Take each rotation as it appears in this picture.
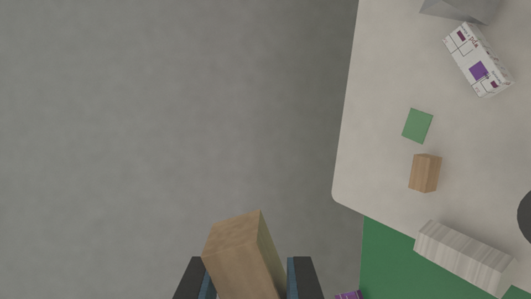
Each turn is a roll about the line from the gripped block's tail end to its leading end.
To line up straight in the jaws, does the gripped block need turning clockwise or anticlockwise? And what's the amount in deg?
Clockwise, 20°
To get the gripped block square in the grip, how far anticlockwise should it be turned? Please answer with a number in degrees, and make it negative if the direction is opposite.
-20
